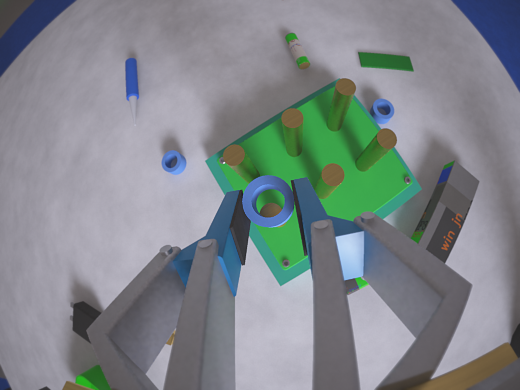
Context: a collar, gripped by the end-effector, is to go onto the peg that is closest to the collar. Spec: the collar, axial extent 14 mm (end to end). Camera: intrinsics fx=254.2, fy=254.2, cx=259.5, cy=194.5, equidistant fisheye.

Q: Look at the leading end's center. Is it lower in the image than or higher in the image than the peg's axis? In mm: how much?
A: higher, 4.6 mm

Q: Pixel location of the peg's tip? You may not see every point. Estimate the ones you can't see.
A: x=271, y=214

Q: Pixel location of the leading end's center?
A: x=271, y=203

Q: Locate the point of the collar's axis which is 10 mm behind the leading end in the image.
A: x=268, y=201

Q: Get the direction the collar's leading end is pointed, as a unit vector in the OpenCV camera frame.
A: [0.14, 0.13, 0.98]

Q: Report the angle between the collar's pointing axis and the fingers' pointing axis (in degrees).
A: 32°

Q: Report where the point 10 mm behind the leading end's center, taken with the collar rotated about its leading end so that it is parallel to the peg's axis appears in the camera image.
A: x=268, y=201

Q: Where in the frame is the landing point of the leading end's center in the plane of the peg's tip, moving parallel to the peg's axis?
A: x=274, y=207

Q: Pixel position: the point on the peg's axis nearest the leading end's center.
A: x=267, y=212
